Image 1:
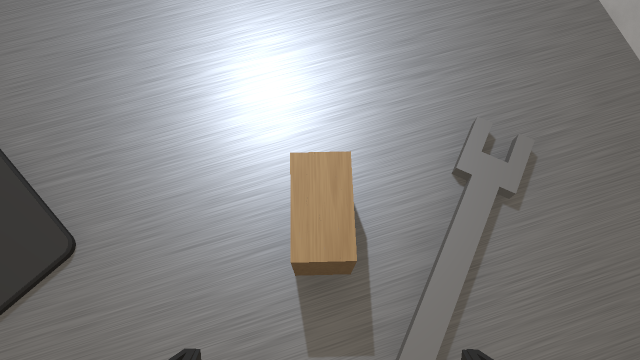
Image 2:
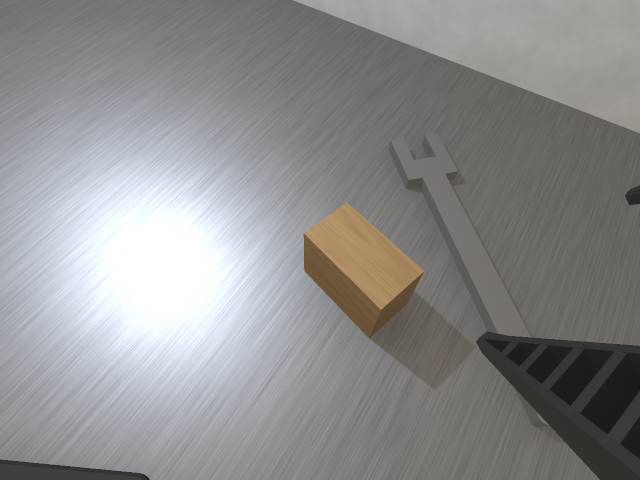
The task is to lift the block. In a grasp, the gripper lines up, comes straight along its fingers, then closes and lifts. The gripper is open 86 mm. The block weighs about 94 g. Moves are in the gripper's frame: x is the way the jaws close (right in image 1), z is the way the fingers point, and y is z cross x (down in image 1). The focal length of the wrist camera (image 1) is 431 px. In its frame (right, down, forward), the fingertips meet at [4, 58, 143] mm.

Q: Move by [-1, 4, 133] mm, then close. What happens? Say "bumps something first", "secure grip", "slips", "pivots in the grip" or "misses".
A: secure grip

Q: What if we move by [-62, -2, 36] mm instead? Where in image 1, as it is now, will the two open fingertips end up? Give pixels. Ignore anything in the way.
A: [74, 292] and [283, 293]
